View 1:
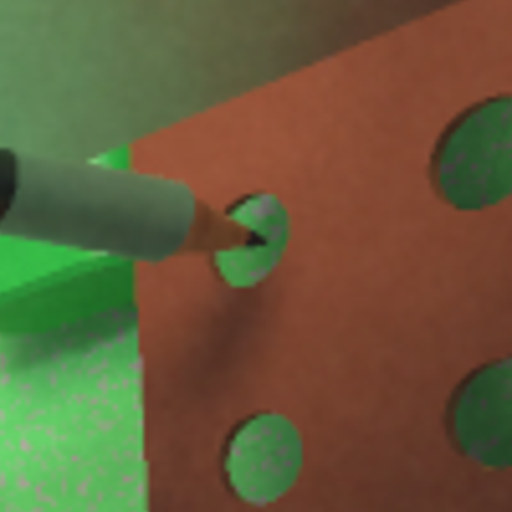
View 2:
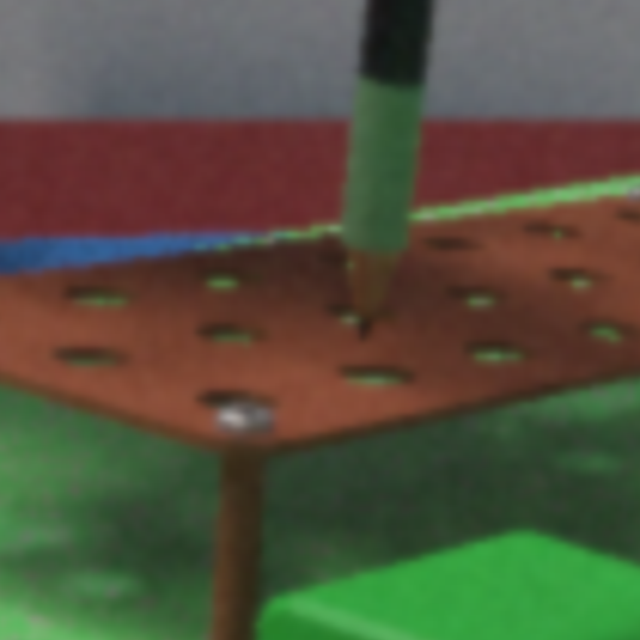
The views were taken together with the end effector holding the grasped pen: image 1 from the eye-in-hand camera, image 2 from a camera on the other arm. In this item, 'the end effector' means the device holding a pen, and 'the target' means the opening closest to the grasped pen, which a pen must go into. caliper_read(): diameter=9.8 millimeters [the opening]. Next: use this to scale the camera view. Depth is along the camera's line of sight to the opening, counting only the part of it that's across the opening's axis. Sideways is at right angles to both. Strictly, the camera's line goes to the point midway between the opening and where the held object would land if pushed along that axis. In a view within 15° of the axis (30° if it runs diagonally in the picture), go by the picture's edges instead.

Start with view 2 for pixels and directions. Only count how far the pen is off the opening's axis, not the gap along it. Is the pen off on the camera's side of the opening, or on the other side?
the other side
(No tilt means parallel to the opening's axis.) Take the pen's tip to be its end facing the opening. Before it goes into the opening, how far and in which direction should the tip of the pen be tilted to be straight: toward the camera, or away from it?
8° toward the camera
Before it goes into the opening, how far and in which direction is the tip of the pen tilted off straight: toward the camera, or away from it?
8° away from the camera
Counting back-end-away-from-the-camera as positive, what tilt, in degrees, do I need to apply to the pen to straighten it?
8 degrees
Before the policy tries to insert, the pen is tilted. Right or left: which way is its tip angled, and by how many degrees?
Left, 2 degrees
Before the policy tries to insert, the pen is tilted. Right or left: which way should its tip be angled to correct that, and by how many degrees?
Right, 2 degrees
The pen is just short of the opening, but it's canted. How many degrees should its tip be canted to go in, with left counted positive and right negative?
-2°
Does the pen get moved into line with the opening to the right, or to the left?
right
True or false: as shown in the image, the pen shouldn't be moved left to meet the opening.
True
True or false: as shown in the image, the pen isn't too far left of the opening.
False
